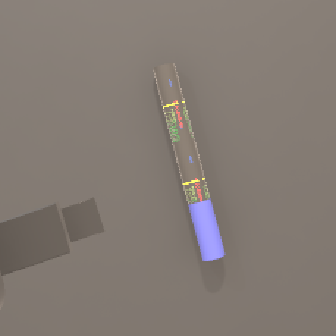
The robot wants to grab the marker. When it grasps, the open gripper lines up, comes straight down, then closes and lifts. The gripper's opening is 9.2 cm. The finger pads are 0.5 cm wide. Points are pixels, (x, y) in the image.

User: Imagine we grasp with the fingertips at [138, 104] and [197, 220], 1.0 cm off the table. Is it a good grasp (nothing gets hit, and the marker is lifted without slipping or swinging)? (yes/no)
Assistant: no
